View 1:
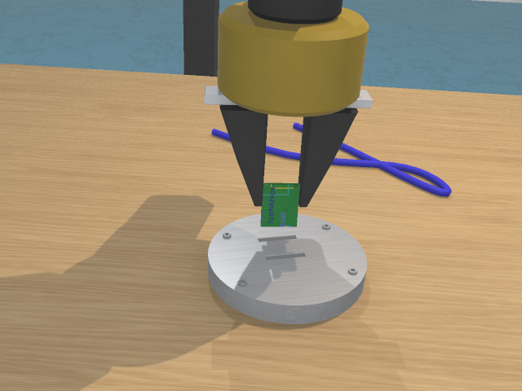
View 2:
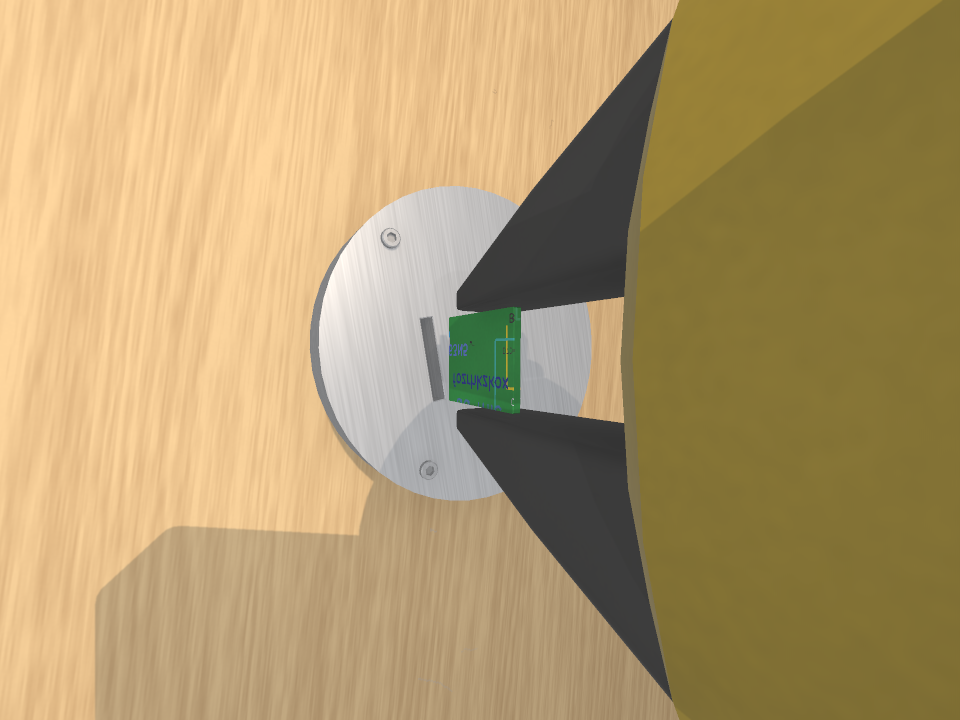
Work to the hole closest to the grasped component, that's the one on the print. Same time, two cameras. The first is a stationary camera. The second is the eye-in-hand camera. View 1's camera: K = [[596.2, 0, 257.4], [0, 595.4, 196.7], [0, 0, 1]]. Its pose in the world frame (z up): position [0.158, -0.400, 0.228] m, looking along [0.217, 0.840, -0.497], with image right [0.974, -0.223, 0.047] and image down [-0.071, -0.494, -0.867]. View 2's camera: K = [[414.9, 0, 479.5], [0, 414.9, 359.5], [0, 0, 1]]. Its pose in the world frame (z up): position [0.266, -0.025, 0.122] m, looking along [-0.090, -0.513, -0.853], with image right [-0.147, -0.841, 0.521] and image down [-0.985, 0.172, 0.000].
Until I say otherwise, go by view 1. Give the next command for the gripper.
Twist the grasped component 10° anticlockwise, as seen from its tail end. Shift the grasped component 1 mm further from the camera. Then guide it straight in.
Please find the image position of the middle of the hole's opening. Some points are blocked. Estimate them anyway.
(277, 238)
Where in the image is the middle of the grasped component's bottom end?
(278, 226)
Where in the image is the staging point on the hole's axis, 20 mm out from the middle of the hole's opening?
(279, 213)
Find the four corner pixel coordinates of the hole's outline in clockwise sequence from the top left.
(258, 238), (294, 235), (296, 238), (259, 241)
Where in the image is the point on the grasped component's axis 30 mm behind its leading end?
(281, 186)
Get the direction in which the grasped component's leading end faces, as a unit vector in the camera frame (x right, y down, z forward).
[-0.03, 0.87, 0.49]
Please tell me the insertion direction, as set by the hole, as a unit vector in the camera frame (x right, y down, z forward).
[-0.05, 0.87, 0.50]
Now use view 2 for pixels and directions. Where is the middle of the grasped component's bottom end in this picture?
(451, 358)
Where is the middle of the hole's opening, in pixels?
(433, 359)
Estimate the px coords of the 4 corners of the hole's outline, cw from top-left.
(420, 318), (432, 317), (445, 398), (433, 401)
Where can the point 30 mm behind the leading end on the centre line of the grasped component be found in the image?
(512, 360)
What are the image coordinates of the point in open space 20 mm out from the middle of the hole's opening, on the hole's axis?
(464, 359)
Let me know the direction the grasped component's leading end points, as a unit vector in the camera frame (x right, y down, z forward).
[-0.52, -0.01, 0.86]
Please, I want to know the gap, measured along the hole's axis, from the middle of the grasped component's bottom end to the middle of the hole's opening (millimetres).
11 mm
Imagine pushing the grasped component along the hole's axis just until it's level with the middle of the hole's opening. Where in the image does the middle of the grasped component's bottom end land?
(436, 359)
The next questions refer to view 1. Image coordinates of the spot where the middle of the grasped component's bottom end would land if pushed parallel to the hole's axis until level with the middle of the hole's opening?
(277, 239)
